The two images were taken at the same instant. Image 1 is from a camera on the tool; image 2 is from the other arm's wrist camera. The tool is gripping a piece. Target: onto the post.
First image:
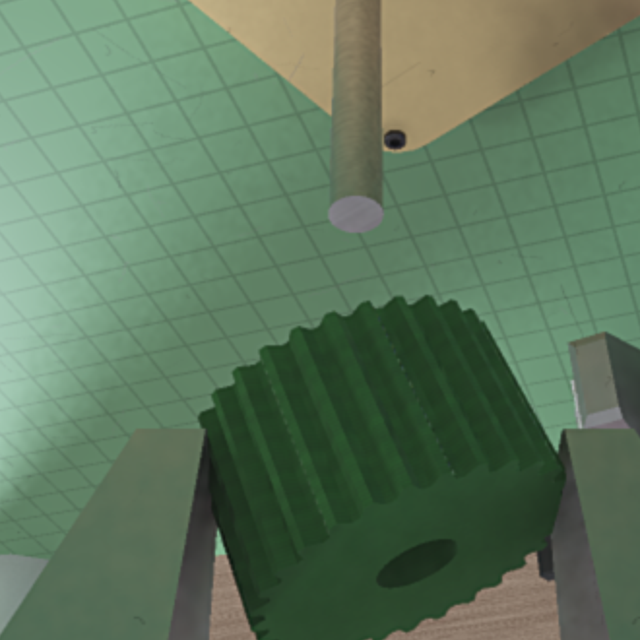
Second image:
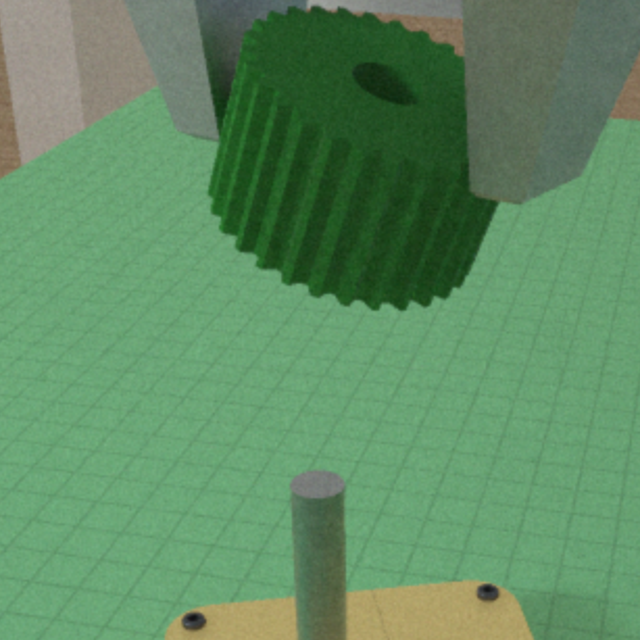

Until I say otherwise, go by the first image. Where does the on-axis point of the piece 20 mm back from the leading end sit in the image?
(416, 560)
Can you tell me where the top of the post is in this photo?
(355, 214)
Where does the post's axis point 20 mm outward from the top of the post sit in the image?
(354, 332)
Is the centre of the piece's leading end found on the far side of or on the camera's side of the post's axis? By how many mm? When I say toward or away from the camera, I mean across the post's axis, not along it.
Camera's side, 8.5 mm
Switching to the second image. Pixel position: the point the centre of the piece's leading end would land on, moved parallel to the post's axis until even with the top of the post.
(346, 457)
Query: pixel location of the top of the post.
(317, 484)
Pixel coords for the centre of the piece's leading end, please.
(343, 222)
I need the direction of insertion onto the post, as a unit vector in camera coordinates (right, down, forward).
[-0.03, 0.85, 0.52]
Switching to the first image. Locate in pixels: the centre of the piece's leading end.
(346, 399)
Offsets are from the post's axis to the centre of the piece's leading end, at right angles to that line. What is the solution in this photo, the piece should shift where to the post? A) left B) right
B
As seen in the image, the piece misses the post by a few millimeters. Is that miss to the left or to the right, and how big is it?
To the left, 0.9 mm
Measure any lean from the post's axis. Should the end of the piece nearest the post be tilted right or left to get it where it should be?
right
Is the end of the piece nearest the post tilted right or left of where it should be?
left
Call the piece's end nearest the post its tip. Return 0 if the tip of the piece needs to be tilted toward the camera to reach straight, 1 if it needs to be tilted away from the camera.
1
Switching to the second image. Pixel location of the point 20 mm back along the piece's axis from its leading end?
(387, 86)
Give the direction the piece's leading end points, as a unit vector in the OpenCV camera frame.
[-0.32, 0.67, 0.66]
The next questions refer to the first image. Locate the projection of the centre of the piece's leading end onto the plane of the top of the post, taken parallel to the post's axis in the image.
(349, 171)
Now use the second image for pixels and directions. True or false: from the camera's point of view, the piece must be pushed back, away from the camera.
False
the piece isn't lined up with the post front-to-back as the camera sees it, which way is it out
back, away from the camera
